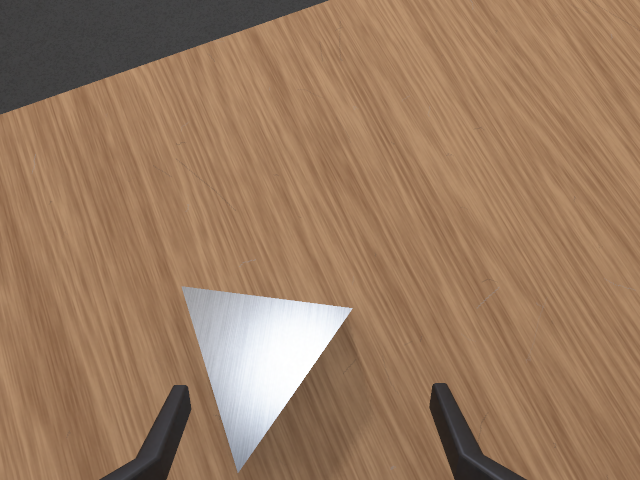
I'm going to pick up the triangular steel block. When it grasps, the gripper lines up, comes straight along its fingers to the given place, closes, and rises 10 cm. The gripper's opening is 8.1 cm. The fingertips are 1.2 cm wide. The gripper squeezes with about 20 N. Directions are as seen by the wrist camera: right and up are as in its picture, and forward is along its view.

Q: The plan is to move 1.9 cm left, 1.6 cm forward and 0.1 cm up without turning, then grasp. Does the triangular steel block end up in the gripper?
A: No.

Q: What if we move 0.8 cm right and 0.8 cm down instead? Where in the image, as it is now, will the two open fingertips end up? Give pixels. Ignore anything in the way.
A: (213, 423) and (453, 420)

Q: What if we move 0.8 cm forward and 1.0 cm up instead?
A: (197, 360) and (424, 358)
